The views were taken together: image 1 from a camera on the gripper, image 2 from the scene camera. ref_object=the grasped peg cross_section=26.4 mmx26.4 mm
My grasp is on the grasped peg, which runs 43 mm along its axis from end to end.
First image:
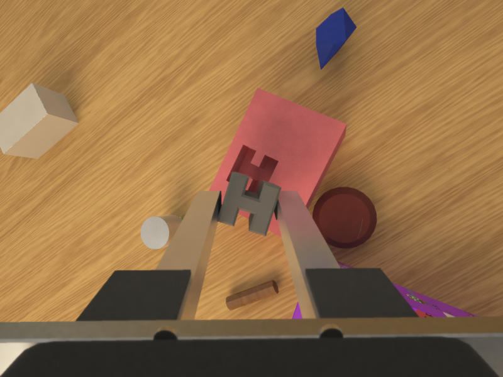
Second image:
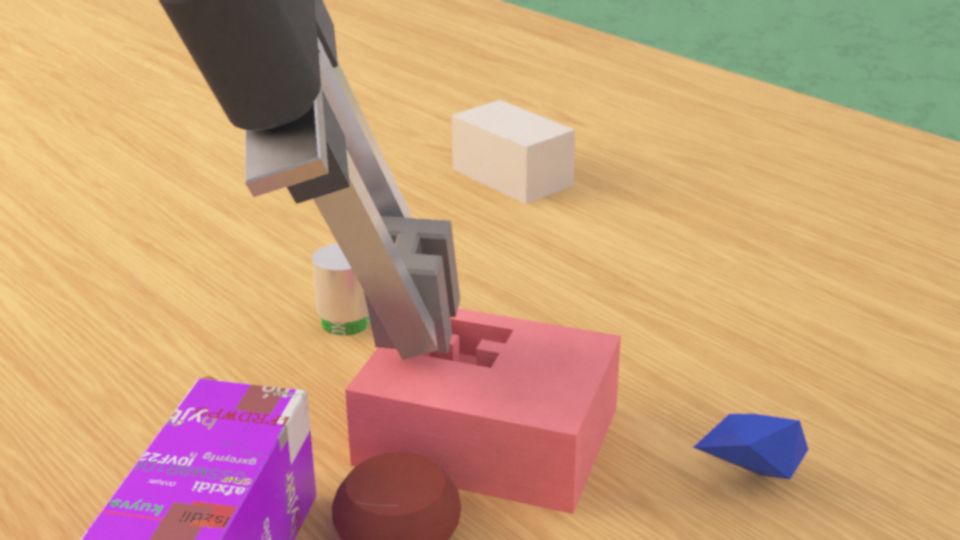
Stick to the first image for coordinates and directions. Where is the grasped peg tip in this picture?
[248, 197]
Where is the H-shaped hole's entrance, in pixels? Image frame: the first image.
[251, 171]
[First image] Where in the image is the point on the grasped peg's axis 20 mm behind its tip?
[248, 200]
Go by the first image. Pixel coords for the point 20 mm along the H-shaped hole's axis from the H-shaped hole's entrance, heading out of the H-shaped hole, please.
[242, 167]
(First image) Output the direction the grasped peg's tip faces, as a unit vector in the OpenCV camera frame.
[-0.01, -0.06, 1.00]
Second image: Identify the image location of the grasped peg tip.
[418, 325]
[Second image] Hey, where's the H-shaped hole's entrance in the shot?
[467, 342]
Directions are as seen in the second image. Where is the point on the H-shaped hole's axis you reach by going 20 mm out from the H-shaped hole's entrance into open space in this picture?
[466, 295]
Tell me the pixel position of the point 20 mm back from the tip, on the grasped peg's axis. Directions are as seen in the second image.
[412, 287]
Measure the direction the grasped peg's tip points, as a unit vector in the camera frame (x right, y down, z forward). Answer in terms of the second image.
[0.07, 0.69, 0.72]
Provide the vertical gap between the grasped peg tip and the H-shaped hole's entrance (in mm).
9
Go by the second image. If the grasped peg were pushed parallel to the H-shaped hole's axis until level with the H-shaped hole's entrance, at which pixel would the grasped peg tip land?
[419, 346]
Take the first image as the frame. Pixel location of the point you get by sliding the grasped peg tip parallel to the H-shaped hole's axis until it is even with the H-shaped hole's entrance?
[252, 197]
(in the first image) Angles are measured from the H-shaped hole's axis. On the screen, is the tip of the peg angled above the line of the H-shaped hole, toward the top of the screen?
Yes
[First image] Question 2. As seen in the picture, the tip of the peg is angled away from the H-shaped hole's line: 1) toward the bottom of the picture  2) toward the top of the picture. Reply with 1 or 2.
2
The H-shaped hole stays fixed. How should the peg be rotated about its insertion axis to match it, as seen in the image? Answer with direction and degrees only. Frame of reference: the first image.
clockwise 9 degrees
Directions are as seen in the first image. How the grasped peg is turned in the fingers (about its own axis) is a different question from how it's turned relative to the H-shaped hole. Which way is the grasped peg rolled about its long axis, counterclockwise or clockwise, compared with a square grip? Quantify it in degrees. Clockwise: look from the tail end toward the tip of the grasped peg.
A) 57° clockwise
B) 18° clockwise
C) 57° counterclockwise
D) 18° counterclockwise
B
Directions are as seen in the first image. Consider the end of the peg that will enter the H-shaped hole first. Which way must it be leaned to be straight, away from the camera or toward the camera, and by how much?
Toward the camera, 17°
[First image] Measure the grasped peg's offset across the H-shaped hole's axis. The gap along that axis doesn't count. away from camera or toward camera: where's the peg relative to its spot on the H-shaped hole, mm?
toward camera, 4 mm
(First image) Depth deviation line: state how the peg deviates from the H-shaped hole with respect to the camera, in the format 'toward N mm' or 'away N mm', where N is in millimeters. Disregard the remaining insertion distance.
toward 4 mm
